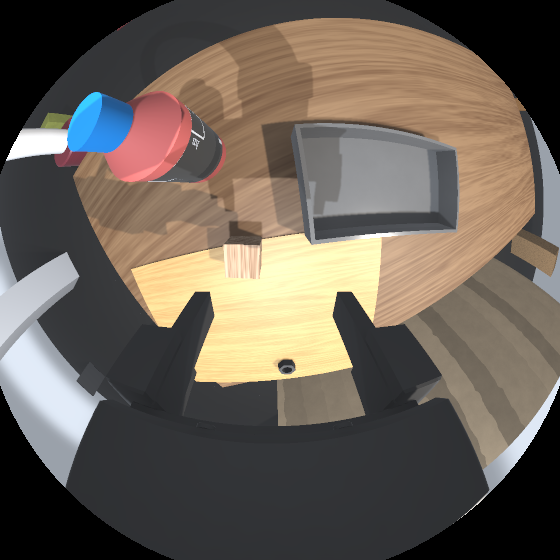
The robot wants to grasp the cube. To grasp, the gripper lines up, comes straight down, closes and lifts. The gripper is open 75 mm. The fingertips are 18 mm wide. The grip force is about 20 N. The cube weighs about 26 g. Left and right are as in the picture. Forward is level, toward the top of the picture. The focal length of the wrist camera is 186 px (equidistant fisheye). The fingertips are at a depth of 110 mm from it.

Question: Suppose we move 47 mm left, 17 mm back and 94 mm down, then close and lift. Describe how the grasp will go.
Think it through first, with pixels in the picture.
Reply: Open fingertips: (200, 269) and (265, 269)
Their height above the table: 16 mm
Way in: clear.
The fingers overlap it by 19 mm from their tips.
Width at the pads: 36 mm
Once gripped, the pads press on it about 5° from head-on.
Weight: about 26 g
Center of mass: (244, 256), 15 mm horizontally from the middle of where it's gripped
The pads can hold that.
Answer: It's held firmly, and lifts cleanly.

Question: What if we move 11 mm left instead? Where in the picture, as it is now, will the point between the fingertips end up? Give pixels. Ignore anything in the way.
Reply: (255, 304)

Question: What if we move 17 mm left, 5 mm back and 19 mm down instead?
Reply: (250, 295)

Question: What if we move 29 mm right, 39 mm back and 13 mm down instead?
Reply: (311, 334)

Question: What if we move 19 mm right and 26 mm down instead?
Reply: (299, 283)
